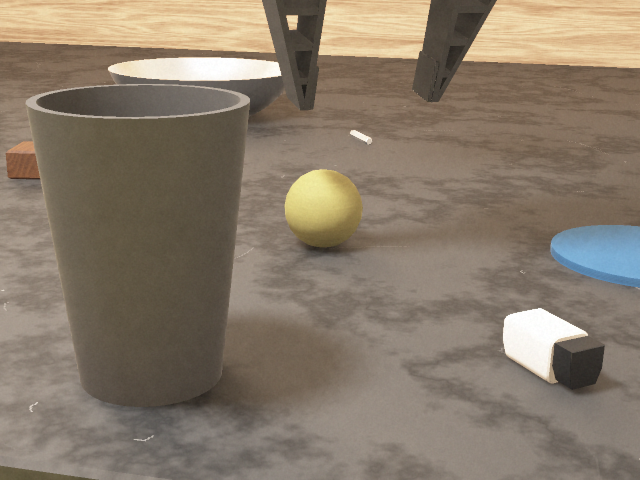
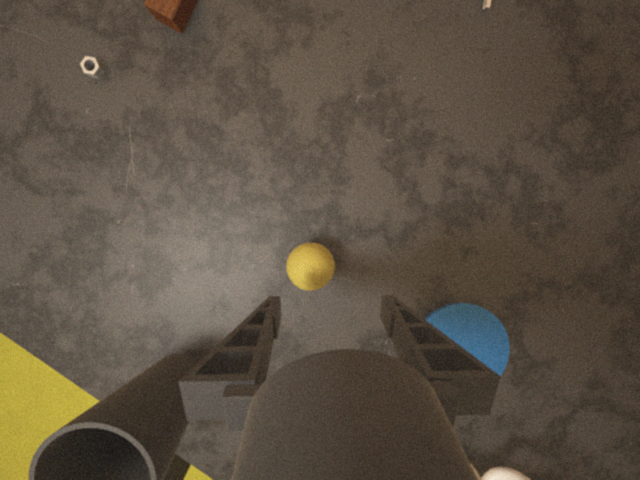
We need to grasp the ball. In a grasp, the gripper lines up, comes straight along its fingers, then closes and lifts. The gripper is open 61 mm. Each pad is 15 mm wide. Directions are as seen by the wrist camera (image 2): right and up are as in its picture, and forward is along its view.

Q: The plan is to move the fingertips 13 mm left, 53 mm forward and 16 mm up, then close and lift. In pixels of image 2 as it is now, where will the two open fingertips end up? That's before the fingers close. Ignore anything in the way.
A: (274, 270) and (350, 269)

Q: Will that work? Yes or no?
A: Yes

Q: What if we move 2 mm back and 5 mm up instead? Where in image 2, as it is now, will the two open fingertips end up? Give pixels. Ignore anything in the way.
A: (280, 299) and (381, 298)

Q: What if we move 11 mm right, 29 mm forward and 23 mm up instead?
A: (302, 264) and (386, 263)

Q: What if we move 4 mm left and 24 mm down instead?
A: (274, 346) and (374, 345)

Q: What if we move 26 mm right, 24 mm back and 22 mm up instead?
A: (324, 276) and (440, 275)
